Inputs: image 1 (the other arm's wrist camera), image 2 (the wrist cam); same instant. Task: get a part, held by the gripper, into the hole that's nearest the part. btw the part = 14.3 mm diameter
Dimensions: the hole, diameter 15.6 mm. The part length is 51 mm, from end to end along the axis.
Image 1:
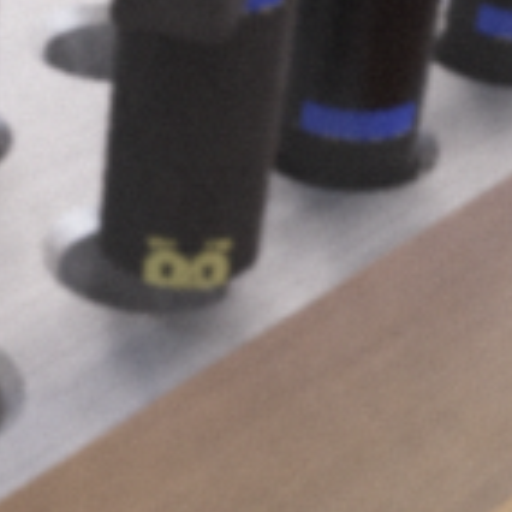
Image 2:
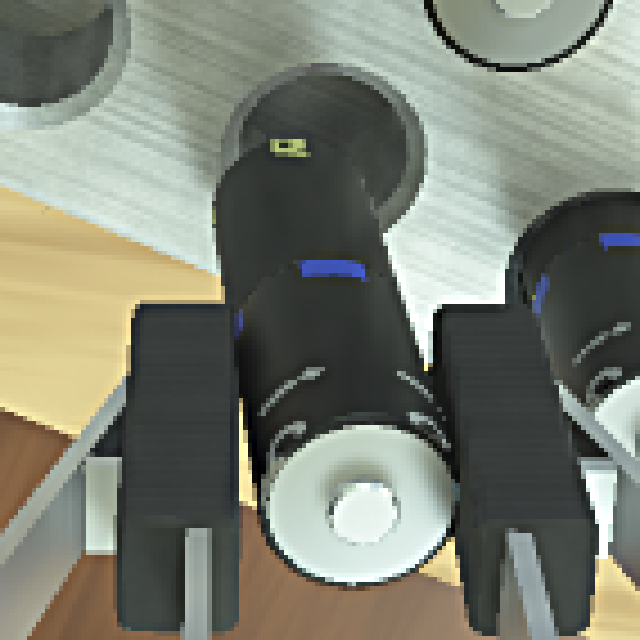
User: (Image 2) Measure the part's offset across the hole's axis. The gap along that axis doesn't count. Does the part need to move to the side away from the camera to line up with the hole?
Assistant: No

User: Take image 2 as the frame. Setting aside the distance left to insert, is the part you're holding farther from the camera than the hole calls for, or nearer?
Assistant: Farther

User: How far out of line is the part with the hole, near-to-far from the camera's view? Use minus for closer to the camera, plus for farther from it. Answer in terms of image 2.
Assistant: +3.1 mm

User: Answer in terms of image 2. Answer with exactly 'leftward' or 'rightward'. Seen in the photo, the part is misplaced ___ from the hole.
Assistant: leftward

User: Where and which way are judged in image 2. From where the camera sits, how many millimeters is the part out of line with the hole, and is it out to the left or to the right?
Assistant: 3.4 mm, to the left

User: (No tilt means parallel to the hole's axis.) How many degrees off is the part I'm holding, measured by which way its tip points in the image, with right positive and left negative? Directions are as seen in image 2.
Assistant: -4°

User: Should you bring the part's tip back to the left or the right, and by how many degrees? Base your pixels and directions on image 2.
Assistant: The right, 4°

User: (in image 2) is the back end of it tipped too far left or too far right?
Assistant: right
